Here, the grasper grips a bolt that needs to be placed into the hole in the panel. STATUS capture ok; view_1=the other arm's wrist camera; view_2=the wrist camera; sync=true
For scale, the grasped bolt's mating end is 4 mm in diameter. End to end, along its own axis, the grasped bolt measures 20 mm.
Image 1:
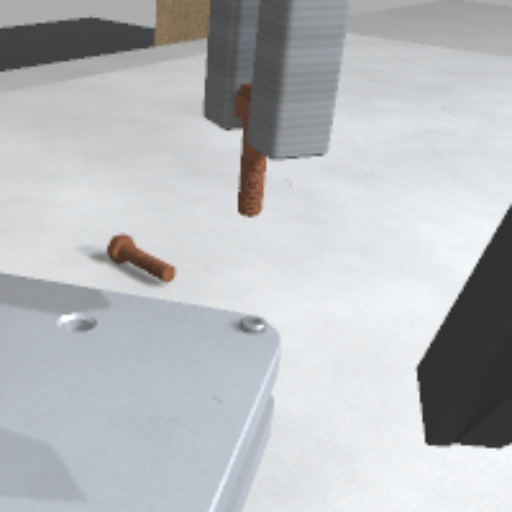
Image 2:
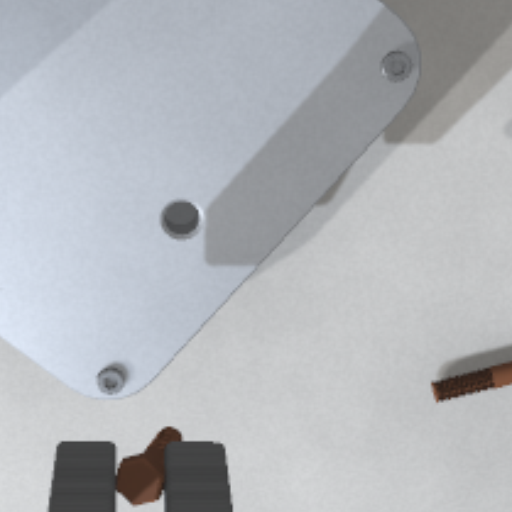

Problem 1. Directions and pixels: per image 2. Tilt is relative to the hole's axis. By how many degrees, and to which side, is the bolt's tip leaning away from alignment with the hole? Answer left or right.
13 degrees, right
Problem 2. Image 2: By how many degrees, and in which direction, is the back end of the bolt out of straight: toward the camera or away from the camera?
11°, toward the camera
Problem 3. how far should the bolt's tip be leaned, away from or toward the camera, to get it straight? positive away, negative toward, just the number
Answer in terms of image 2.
-11°
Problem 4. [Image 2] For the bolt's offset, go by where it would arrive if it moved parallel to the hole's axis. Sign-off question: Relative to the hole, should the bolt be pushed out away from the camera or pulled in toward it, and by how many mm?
In toward the camera, 28.3 mm
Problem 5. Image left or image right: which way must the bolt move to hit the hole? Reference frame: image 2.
Image right
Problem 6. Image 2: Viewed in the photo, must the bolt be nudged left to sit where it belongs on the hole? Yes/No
No
